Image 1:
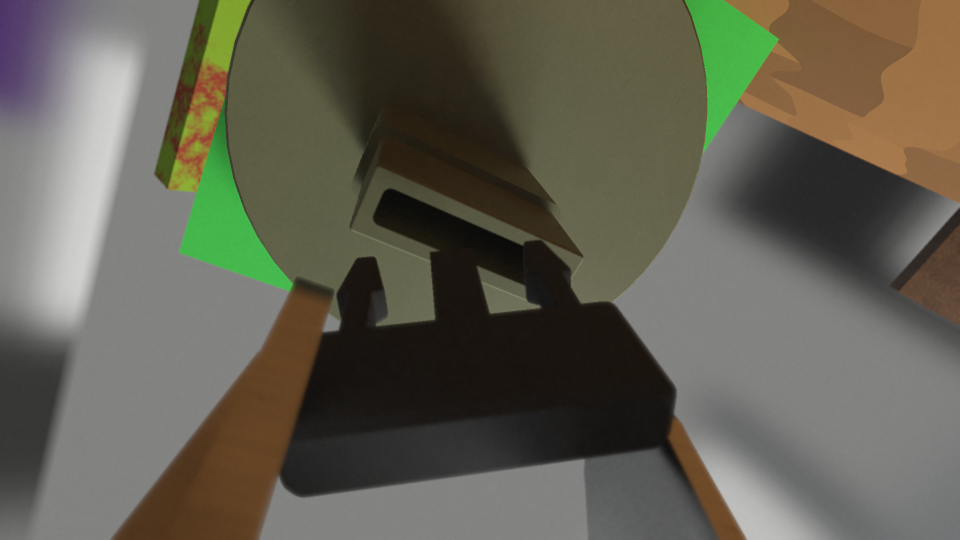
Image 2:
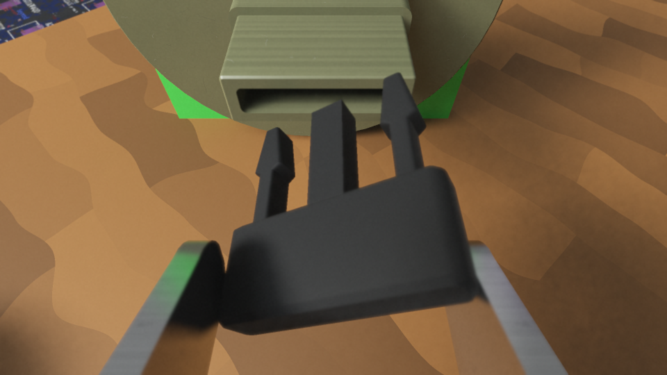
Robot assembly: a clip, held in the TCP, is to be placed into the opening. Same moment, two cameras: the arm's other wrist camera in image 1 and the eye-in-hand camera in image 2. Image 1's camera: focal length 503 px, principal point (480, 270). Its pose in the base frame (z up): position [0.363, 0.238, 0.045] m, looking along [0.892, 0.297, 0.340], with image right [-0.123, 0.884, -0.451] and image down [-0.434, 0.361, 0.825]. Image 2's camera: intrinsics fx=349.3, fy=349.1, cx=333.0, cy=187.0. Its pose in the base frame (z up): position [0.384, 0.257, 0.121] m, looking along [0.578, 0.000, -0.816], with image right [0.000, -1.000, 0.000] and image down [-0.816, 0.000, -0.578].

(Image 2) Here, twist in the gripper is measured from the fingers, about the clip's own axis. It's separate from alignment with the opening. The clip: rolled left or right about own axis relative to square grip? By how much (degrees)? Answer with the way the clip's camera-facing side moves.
left, 30°
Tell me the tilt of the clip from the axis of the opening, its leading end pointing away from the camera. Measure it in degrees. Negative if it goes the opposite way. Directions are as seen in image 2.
0
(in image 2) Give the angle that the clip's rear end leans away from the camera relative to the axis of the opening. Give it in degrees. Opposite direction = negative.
0
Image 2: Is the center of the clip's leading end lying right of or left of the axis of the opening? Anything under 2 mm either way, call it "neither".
right
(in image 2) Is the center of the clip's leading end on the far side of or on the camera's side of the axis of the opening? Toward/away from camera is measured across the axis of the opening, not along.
camera's side
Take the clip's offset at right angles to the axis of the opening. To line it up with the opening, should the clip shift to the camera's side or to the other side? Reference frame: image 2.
the other side
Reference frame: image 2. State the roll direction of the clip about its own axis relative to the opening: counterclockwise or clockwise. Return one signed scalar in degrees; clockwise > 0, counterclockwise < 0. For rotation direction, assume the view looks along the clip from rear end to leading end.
-30
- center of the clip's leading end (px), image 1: (452, 264)
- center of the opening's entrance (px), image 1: (472, 244)
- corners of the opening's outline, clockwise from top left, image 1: (386, 185), (565, 264), (546, 294), (370, 222)
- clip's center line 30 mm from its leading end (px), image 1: (472, 385)
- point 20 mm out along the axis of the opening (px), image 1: (488, 301)
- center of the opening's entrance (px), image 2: (318, 101)
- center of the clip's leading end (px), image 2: (333, 113)
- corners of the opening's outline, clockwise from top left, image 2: (234, 88), (401, 88), (396, 113), (241, 113)
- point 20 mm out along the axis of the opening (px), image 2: (315, 176)
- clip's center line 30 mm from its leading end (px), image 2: (333, 255)
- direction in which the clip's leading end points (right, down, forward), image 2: [0.00, -0.82, 0.58]
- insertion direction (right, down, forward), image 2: [0.00, -0.82, 0.58]
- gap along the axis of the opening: 6 mm
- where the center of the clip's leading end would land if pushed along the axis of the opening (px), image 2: (333, 92)
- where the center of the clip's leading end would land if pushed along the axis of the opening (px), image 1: (449, 248)
